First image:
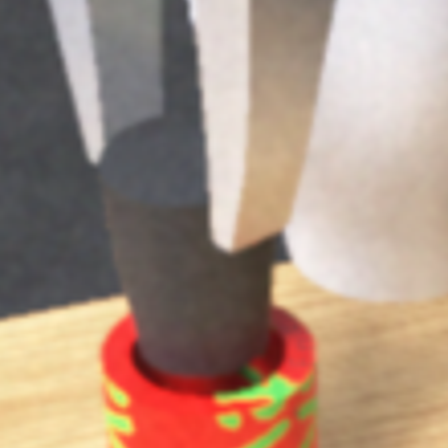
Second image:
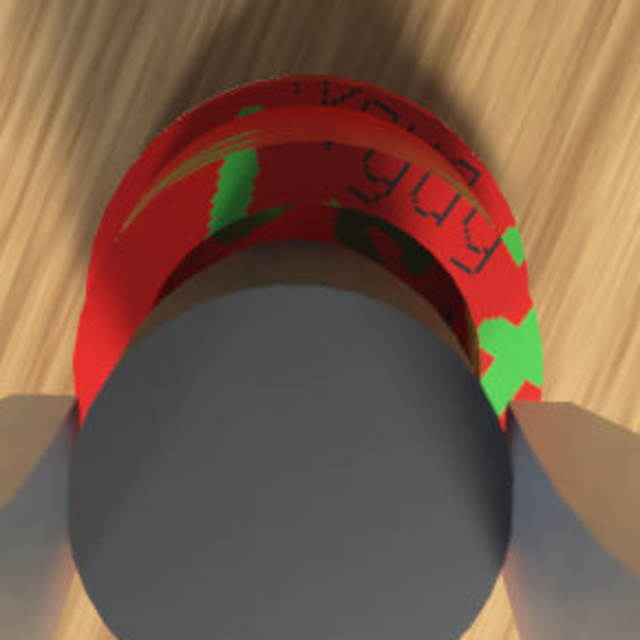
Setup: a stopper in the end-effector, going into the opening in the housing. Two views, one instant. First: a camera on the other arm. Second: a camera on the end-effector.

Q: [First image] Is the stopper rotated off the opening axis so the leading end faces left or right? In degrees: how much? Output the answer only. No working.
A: right, 2°
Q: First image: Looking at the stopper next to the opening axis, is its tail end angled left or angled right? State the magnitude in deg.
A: left, 2°
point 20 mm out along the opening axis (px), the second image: [311, 438]
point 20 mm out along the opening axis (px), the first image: [202, 232]
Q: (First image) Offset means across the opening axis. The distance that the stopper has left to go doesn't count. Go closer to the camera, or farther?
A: Closer.
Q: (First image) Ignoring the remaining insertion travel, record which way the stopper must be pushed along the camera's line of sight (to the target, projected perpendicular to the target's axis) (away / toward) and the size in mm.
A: Toward, 0.8 mm
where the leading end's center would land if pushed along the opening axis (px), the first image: [204, 348]
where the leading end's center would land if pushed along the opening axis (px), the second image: [295, 373]
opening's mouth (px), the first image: [208, 351]
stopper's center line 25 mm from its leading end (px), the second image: [293, 480]
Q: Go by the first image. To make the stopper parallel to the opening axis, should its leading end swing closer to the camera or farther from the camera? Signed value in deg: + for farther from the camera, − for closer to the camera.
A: -1
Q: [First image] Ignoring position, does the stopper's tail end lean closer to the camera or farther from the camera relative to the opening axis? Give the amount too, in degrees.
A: closer, 1°
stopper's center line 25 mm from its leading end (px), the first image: [190, 187]
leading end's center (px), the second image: [295, 378]
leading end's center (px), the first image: [203, 337]
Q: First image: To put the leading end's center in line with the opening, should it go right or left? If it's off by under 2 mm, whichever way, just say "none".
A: none
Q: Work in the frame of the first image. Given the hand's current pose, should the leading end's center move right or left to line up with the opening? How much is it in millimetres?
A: right, 0.6 mm
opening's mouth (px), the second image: [310, 373]
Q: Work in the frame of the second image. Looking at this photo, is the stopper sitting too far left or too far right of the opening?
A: It's sitting too far left.
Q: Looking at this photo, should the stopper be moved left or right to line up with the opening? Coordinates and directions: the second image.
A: It should be moved right.
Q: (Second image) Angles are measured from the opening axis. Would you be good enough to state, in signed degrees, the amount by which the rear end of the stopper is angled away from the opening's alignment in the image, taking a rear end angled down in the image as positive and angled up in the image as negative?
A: +2°
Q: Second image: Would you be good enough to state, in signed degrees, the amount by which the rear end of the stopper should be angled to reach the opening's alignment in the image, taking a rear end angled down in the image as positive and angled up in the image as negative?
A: -2°
